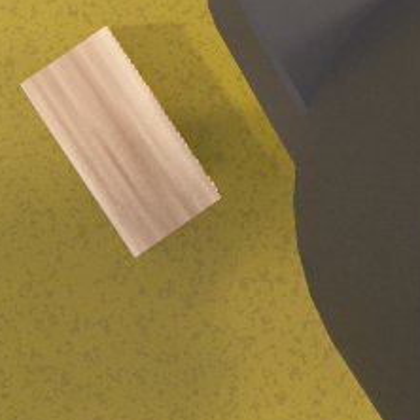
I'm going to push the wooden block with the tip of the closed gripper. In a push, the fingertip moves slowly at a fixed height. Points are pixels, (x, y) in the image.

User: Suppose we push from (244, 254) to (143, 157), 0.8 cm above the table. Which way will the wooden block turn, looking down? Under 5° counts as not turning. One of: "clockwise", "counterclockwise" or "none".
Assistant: none
